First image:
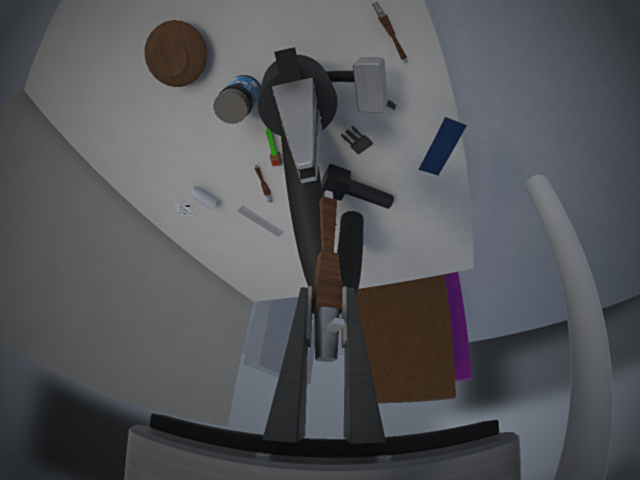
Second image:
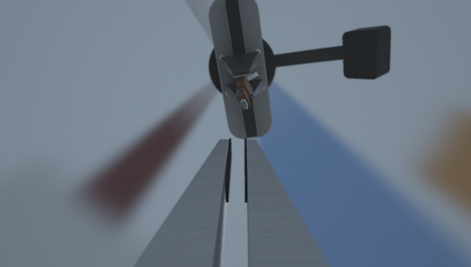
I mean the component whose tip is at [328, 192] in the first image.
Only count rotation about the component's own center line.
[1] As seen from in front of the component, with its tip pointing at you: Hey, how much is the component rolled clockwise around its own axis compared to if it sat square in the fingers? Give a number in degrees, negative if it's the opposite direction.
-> -20

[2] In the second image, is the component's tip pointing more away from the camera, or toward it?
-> Toward
